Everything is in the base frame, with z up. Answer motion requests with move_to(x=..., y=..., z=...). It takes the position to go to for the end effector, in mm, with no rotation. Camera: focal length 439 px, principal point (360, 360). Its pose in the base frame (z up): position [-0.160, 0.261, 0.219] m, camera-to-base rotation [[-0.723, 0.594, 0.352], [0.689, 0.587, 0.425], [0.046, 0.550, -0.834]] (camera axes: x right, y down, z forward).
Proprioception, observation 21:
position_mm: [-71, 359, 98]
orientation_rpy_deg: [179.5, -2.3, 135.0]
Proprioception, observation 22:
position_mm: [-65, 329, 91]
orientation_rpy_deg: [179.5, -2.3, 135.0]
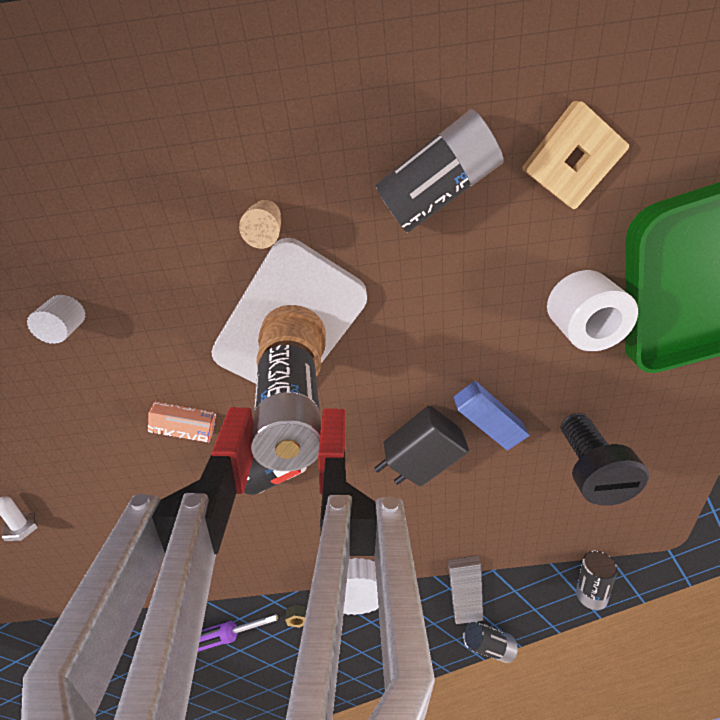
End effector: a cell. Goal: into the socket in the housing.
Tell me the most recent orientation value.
[179.5, -2.3, 135.0]

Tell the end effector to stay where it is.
move_to(x=-65, y=329, z=91)

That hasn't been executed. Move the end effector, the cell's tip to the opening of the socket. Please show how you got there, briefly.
Now at [-65, 329, 91]
Move by [6, 5, -15]
x: -65 + 6 = -59
y: 329 + 5 = 334
z: 91 - 15 = 76
Answer: move_to(x=-59, y=334, z=76)

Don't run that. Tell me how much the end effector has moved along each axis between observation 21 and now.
[6, -30, -7]
